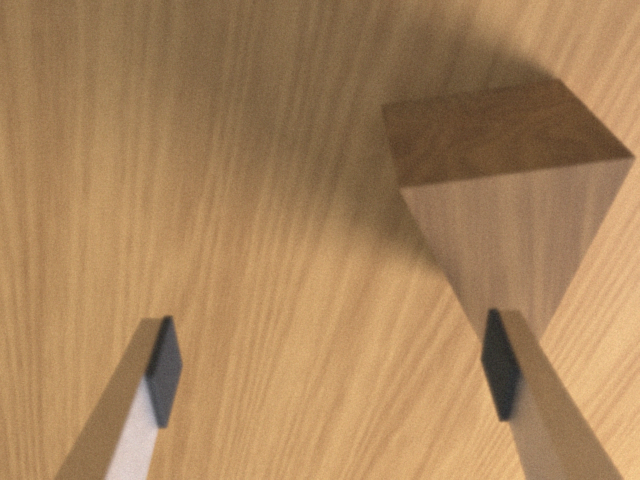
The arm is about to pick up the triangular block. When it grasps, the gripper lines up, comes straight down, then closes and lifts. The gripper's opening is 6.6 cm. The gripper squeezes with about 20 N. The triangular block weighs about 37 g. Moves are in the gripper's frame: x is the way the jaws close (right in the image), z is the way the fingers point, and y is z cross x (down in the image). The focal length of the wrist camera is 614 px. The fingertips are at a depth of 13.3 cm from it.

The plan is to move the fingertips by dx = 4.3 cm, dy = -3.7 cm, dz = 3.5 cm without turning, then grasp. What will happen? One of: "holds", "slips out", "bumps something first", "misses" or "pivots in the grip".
holds

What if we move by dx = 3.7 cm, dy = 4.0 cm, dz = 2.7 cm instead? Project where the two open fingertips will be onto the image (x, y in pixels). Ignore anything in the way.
(343, 375) and (572, 370)

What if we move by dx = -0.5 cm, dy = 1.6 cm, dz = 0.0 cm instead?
(166, 391) and (452, 386)

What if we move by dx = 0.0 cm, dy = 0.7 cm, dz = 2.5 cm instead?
(200, 292) and (458, 286)
